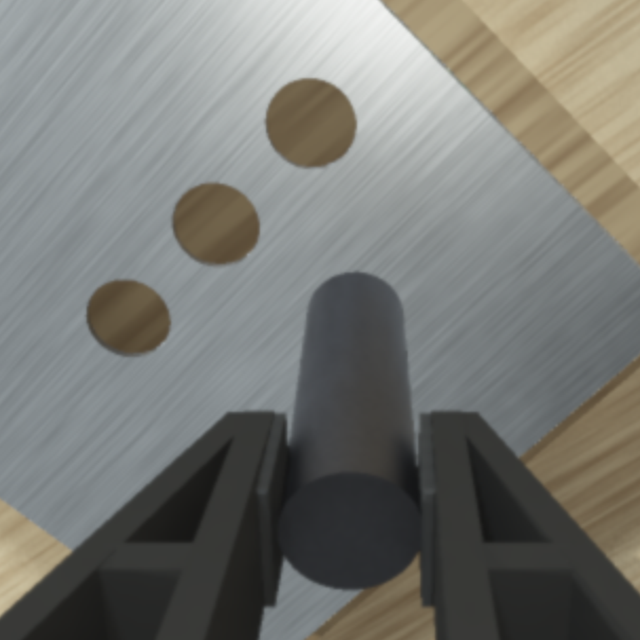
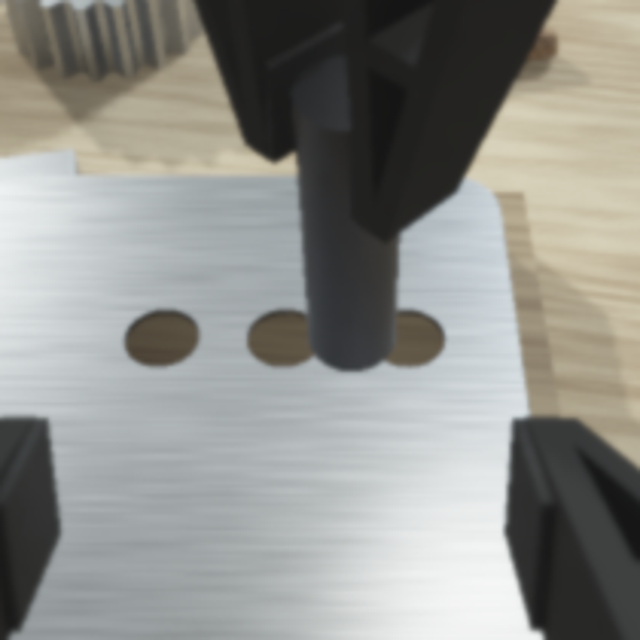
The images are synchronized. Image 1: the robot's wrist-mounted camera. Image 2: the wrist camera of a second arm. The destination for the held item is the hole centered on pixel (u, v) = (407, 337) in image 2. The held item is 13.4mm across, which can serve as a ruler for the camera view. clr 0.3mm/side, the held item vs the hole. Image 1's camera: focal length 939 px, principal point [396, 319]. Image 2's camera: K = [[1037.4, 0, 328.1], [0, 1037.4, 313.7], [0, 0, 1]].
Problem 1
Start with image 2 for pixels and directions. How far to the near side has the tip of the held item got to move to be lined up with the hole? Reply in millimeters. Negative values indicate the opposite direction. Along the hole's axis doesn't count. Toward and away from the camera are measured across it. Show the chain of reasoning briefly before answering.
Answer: Tip at [351, 336], hole at [407, 337]
Gap along the axis ≈ 25.1 mm
Pushed straight in, it lands at [351, 430]
Its miss has a component of 95.0 px to the near side
Scale that way ≈ 4.5 px/mm
Offset = 95.0 / 4.5 = 21.1 mm
Final answer: -21.1
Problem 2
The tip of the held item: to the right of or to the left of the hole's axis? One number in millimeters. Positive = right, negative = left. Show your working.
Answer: Tip at [351, 336], hole at [407, 337]
Gap along the axis ≈ 25.1 mm
Pushed straight in, it lands at [351, 430]
Its miss has a component of 52.2 px left
Scale that way ≈ 5.65 px/mm
Offset = 52.2 / 5.65 = 9.2 mm
Final answer: -9.2
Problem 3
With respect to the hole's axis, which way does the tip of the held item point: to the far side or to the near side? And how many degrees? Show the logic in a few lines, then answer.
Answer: Tip at [351, 336]
30 mm back along its center line: [350, 198]
If it were straight, that would be at [353, 189]
The difference has a component of 8.8 px to the near side
At about 5.22 px/mm, that's 8.8 / 5.22 = 1.7 mm
Its back end leans asin(1.7 / 30) = 3° that way, so its tip points to the far side
Final answer: 3° to the far side
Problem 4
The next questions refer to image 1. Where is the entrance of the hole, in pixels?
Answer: [311, 124]
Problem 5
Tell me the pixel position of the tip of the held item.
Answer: [355, 316]
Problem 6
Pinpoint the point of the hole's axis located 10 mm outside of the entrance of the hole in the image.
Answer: [305, 137]
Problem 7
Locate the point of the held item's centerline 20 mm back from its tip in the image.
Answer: [353, 387]
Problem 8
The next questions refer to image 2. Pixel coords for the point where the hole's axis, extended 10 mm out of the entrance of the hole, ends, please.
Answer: [409, 301]
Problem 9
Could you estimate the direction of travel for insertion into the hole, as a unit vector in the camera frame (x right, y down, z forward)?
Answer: [0.01, 0.66, 0.75]
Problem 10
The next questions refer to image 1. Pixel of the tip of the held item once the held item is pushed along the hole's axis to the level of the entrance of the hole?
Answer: [361, 259]
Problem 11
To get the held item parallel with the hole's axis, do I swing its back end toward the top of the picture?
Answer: Yes
